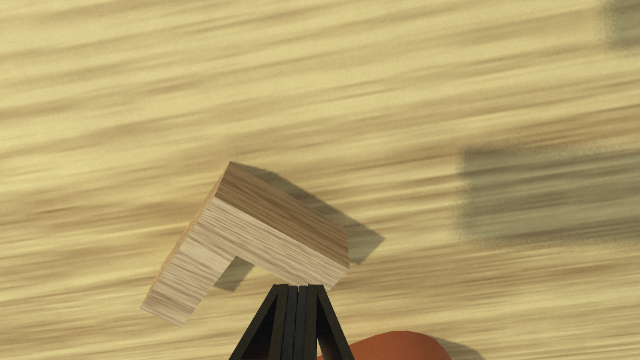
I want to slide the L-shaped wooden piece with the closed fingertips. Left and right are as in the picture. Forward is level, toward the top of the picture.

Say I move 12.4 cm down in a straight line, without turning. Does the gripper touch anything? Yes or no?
Yes
